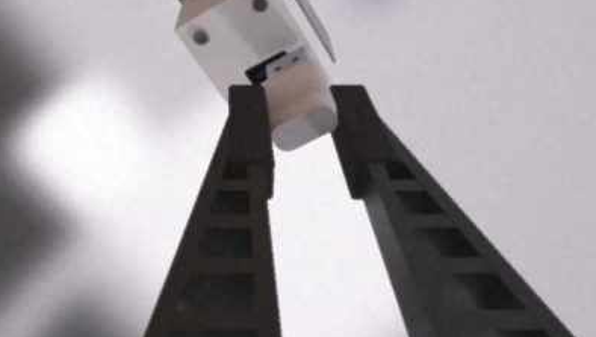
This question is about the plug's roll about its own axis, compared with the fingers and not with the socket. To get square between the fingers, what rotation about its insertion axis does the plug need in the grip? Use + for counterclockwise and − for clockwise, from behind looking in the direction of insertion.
-31°
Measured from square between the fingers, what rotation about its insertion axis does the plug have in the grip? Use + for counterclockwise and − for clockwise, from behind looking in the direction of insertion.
31°
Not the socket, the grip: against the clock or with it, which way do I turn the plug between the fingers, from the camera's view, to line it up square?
with
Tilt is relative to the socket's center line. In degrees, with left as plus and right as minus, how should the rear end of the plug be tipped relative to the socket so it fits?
+3°
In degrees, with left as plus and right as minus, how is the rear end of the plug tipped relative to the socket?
-3°
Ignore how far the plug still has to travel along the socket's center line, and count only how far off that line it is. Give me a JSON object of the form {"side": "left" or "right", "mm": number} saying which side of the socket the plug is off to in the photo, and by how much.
{"side": "right", "mm": 5.5}
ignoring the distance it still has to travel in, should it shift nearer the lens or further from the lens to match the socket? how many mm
further from the lens, 3.1 mm
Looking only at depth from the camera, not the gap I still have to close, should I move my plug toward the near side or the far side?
Toward the far side.
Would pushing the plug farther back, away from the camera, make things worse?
No
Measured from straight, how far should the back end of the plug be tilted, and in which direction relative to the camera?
2°, away from the camera
